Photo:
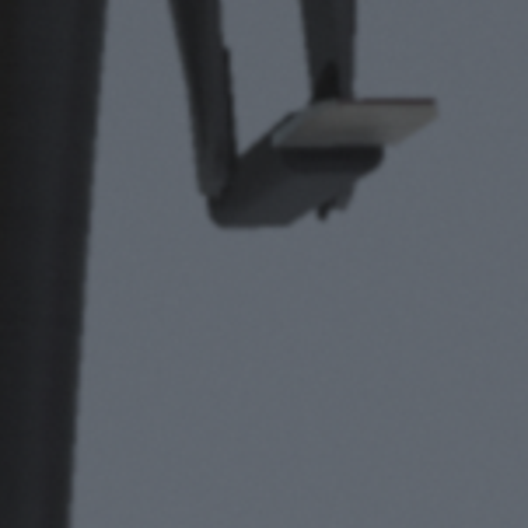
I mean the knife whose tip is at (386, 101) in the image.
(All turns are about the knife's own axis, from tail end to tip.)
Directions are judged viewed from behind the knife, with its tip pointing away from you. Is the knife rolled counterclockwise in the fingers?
No
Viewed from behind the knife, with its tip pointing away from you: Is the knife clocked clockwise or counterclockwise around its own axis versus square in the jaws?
Clockwise
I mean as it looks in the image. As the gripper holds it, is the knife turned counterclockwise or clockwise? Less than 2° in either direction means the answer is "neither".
Counterclockwise
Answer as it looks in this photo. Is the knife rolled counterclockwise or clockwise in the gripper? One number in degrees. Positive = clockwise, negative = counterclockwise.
-7
